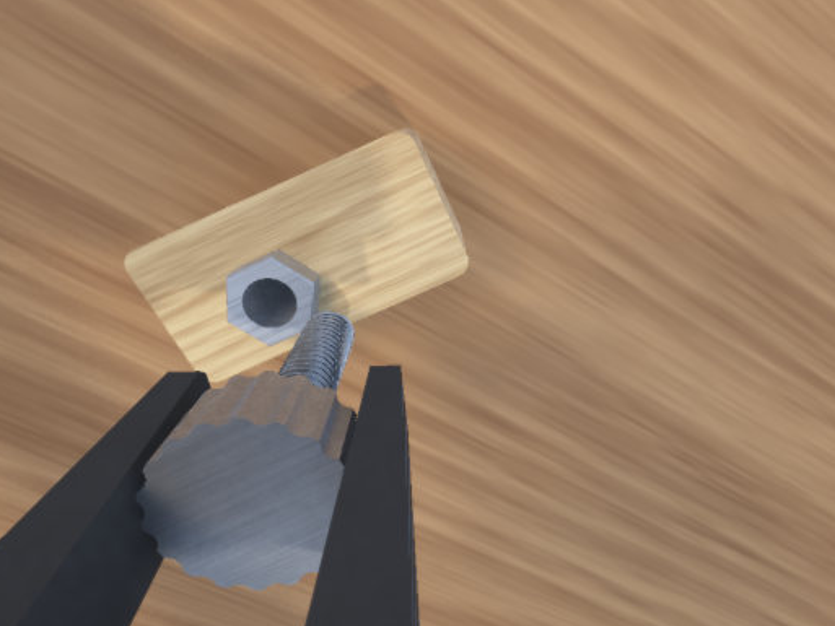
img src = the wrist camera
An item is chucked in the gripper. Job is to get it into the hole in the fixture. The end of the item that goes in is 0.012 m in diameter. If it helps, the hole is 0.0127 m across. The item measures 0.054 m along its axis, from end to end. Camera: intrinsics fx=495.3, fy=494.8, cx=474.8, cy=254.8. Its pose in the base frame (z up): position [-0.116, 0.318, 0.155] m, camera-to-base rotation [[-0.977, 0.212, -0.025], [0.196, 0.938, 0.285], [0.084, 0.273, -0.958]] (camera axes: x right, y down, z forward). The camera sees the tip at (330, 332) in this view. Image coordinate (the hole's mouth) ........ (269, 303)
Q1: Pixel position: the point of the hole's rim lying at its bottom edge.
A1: (272, 327)
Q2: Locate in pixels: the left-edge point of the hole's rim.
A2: (242, 304)
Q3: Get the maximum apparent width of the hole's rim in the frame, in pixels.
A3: 56 px
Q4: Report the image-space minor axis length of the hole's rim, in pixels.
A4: 49 px
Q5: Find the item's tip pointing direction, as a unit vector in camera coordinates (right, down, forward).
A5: [-0.08, -0.29, 0.95]
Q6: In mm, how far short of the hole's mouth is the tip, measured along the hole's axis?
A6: 2.0 mm
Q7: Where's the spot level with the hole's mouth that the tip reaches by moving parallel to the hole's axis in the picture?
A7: (331, 329)
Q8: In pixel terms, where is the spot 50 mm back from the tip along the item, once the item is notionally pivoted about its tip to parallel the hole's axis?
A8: (261, 480)
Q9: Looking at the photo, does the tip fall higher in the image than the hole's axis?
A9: No
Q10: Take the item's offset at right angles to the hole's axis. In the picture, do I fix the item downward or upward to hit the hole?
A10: Fix it upward in the picture.
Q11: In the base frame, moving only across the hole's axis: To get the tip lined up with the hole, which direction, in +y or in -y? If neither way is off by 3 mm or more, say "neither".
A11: -y
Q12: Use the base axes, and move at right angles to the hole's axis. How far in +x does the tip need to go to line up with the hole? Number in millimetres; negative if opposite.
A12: 12.2
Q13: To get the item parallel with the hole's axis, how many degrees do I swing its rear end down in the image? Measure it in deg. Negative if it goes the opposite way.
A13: -1.1
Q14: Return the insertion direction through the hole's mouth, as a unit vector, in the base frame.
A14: [0.00, 0.00, -1.00]
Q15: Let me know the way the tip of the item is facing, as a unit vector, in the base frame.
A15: [-0.01, -0.02, -1.00]
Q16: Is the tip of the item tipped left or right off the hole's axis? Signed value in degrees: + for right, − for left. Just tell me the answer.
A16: 0.3
